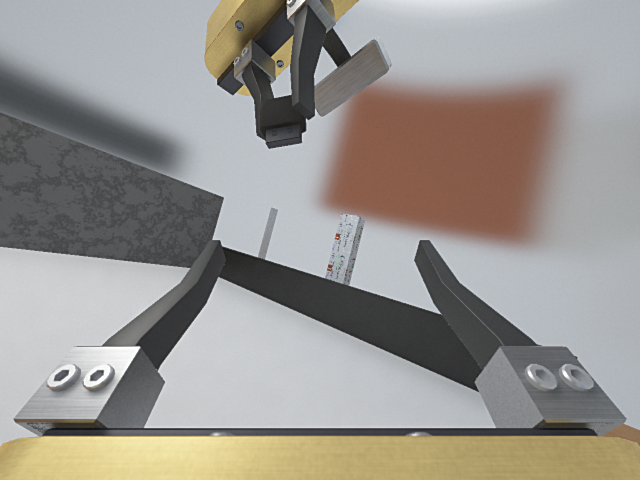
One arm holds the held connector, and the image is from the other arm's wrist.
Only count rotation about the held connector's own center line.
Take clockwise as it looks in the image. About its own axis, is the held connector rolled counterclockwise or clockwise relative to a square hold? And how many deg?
30.4° clockwise
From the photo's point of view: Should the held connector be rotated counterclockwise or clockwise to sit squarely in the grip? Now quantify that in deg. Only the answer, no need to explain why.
30.4° counterclockwise
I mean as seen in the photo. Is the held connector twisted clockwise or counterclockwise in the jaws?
clockwise
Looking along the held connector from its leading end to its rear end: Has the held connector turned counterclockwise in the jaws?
no
